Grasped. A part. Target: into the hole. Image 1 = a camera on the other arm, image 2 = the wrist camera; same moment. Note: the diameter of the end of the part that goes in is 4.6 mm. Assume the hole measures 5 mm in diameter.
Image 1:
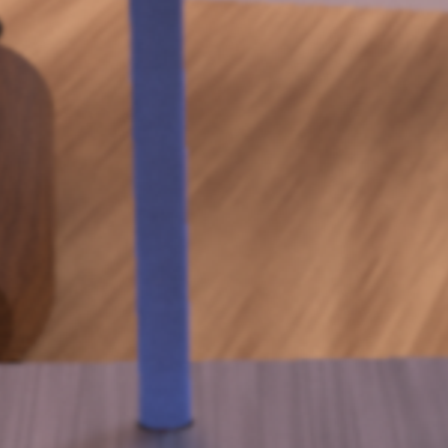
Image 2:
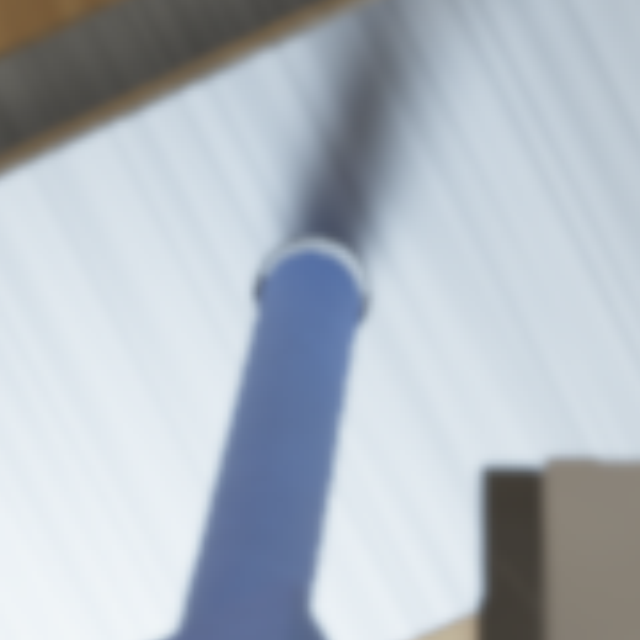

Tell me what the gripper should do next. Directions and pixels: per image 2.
It's lined up and straight, so guide it straight in.
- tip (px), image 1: [165, 419]
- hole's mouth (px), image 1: [164, 421]
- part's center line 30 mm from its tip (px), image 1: [158, 97]
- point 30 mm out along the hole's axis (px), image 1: [155, 99]
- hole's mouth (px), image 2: [311, 294]
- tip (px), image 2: [311, 297]
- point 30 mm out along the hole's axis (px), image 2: [263, 551]
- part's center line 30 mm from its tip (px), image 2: [258, 555]
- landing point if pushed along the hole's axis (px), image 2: [311, 296]
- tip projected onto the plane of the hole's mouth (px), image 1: [165, 421]
